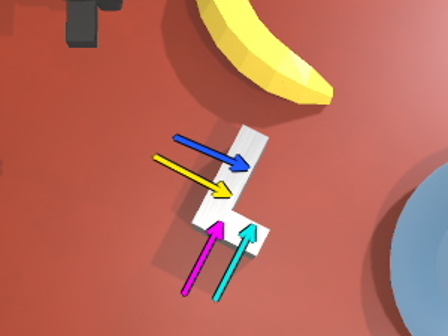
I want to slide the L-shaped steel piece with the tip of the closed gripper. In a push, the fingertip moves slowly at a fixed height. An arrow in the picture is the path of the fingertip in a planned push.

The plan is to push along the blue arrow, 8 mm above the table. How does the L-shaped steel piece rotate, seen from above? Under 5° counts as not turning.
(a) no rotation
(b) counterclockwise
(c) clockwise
c
